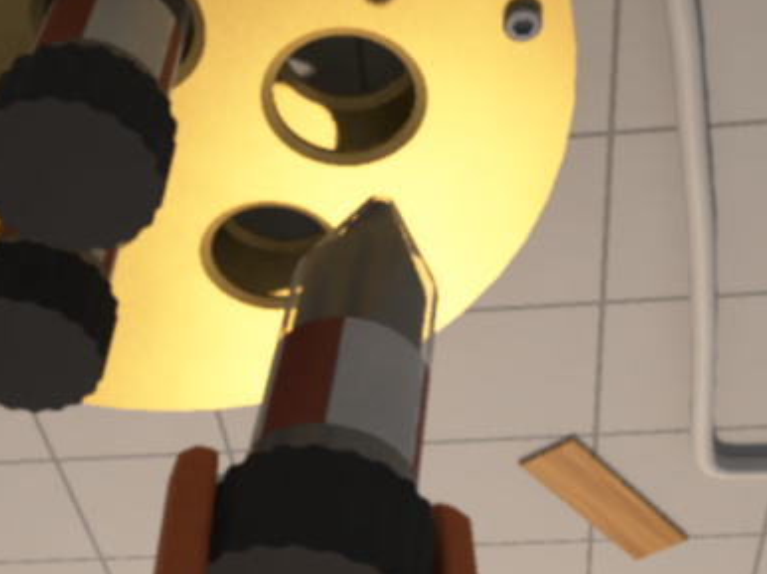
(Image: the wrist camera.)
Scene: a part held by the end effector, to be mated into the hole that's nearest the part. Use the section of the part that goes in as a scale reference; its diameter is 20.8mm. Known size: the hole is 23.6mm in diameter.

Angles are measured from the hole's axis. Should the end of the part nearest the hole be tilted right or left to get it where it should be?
left
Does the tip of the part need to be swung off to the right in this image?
No.
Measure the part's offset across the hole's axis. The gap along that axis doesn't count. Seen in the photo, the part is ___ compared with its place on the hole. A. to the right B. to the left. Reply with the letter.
A
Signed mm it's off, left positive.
-6.4 mm
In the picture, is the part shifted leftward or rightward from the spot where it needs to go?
It's shifted rightward.
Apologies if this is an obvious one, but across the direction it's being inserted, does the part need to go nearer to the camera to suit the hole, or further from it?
nearer
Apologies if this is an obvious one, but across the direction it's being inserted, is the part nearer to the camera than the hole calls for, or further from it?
further
